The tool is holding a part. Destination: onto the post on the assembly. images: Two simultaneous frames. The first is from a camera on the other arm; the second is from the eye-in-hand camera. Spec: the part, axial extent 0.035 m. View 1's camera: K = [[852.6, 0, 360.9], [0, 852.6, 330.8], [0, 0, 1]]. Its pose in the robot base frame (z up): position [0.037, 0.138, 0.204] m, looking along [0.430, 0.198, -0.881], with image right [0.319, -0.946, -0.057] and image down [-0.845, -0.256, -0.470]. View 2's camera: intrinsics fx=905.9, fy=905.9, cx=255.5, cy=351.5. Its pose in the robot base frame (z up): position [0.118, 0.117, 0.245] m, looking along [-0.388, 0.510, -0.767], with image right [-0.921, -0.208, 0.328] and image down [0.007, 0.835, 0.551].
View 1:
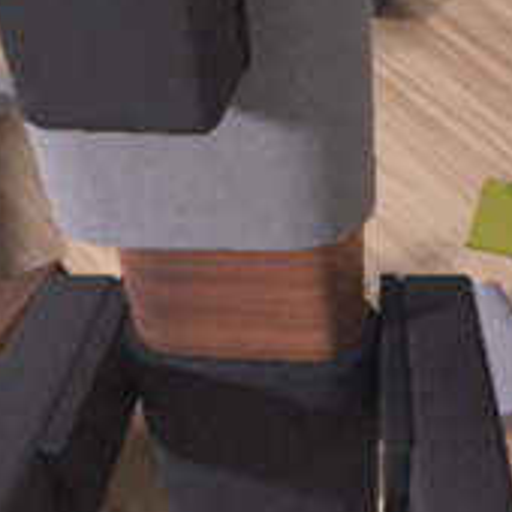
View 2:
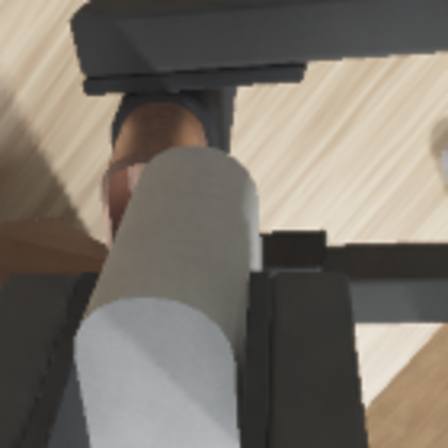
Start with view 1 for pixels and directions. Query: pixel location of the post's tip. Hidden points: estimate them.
(232, 179)
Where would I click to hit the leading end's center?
(217, 203)
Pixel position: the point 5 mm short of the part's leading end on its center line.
(209, 154)
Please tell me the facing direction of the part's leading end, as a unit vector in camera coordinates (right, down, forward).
[0.04, 0.78, 0.62]
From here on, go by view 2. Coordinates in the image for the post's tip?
(153, 242)
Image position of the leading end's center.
(200, 247)
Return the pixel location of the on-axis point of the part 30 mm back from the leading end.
(167, 387)
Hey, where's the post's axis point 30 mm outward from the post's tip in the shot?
(122, 373)
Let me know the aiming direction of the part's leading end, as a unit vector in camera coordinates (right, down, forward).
[0.07, -0.60, 0.79]
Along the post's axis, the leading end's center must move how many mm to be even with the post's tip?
1.5 mm
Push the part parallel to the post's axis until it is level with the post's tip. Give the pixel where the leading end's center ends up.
(201, 241)
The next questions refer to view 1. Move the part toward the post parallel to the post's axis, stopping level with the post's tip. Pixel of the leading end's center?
(219, 217)
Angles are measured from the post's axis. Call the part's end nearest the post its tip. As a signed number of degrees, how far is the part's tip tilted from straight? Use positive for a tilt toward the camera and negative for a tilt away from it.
+3°
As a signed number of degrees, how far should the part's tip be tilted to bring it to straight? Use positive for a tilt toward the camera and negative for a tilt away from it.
-3°
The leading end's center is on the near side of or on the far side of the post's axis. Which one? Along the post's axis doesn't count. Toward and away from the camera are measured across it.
Near side
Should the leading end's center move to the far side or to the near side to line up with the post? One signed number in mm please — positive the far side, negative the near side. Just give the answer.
6.4
